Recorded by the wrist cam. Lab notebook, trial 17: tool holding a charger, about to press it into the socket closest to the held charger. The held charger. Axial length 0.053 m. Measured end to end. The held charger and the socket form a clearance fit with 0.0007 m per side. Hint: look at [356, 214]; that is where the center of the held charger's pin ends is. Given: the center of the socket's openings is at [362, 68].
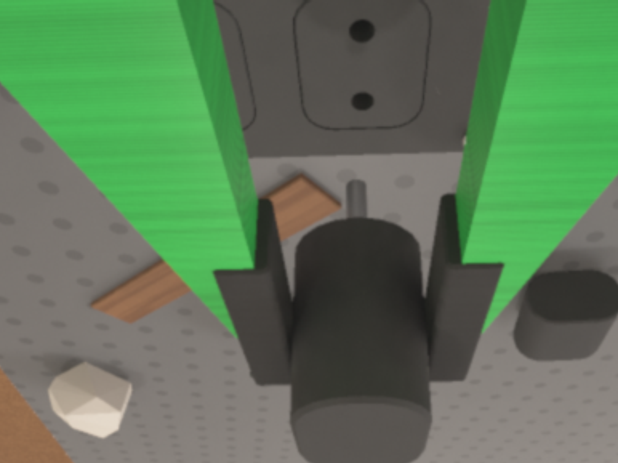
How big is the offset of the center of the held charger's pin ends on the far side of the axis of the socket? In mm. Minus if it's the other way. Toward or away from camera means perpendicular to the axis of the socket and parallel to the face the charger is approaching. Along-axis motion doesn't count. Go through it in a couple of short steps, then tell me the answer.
Tip at [356, 214], socket at [362, 68]
Gap along the axis ≈ 32.6 mm
Pushed straight in, it lands at [354, 104]
Its miss has a component of 35.8 px further from the camera
Scale that way ≈ 3.46 px/mm
Offset = 35.8 / 3.46 = 10.3 mm
Answer: 10.3

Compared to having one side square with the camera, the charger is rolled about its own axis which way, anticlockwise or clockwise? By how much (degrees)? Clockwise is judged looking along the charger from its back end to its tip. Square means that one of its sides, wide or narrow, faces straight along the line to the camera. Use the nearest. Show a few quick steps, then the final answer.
Across its tip, its midline runs from [347, 214] to [366, 213]
Square to the camera, that would run from [347, 214] to [366, 213]
So it's rolled about 0°
Answer: 0°
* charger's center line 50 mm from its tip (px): [360, 424]
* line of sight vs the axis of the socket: 41°
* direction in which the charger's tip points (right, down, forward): [-0.01, -0.91, 0.41]
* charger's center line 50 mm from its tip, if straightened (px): [361, 425]
